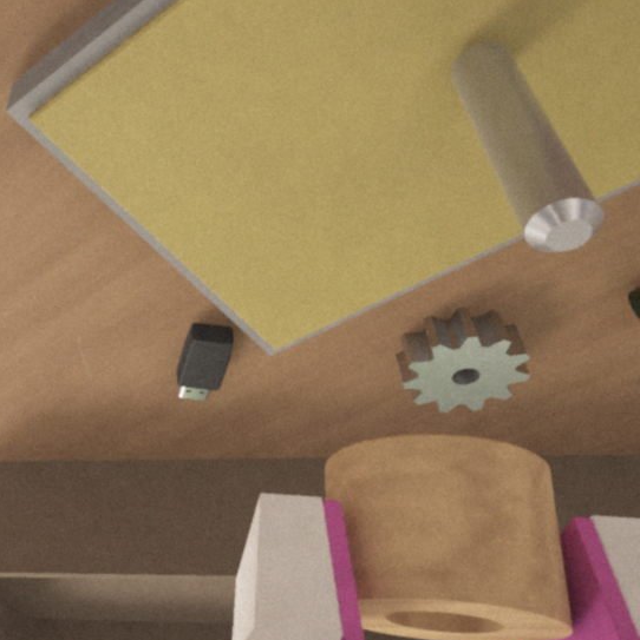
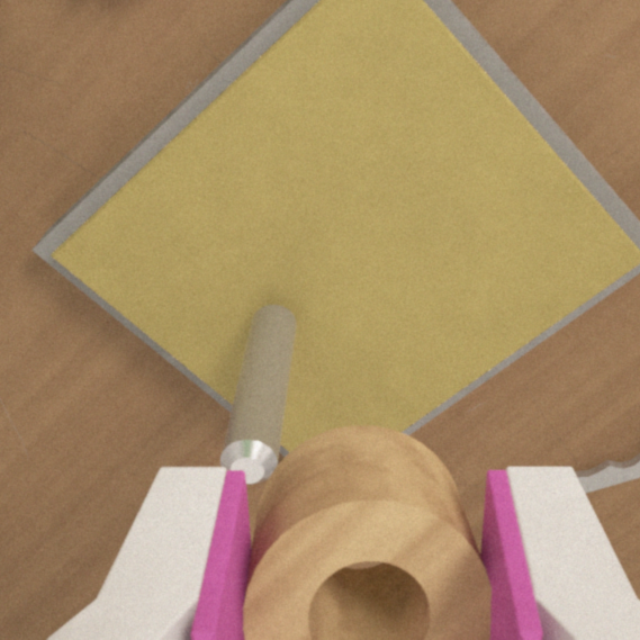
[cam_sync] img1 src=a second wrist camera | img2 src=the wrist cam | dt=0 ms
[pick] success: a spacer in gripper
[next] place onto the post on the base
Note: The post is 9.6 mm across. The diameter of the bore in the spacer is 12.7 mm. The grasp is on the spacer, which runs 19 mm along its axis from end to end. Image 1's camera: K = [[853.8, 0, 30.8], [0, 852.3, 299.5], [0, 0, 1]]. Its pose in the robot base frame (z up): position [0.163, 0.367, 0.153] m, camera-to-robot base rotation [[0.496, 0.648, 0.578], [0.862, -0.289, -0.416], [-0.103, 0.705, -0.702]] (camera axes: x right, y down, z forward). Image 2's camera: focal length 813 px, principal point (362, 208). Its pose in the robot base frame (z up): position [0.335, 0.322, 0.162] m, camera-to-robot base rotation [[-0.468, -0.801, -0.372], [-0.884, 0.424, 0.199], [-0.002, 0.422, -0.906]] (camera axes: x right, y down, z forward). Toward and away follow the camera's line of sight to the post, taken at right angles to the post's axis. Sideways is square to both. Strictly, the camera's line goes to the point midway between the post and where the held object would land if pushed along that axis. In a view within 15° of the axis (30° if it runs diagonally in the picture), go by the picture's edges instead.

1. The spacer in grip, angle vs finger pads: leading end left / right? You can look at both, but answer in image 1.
Right
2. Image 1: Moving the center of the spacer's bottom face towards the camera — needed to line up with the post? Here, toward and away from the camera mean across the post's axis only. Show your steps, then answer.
Image 1: leading end at (432, 469), post at (568, 235)
Image 2: leading end at (359, 522), post at (247, 470)
Let g be the gap along the axis, d the offset away from image 1's camera, and s the offset to the right in image 1
s ≈ -24.8 mm
In image 1 it looks 21.0 mm out along the axis: 0.72 g + 0.69 d + 0.09 s = 21.0
In image 2 it looks 4.0 mm out along the axis: 0.69 g - 0.54 d + 0.49 s = 4.0
Solving: g = 27.4 mm, d = 5.1 mm
Answer: Yes
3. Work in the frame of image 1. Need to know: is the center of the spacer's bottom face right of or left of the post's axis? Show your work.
Leading end at (432, 469), post at (568, 235)
Gap along the axis ≈ 27.3 mm
Pushed straight on, it lands at (391, 316)
Its miss has a component of 194.6 px left
Scale that way ≈ 7.85 px/mm
Offset = 194.6 / 7.85 = 24.8 mm
Answer: Left
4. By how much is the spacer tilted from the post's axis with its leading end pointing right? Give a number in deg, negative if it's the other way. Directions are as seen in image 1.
11
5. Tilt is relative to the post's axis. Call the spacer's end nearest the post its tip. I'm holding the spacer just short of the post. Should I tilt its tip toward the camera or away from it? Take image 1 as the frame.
Away from the camera.
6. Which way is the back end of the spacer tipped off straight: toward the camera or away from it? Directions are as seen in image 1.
The back end is tipped away from the camera.
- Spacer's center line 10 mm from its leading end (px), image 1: (438, 548)
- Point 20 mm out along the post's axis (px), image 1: (626, 345)
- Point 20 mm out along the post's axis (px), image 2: (229, 570)
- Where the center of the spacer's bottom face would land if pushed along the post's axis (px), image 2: (360, 387)
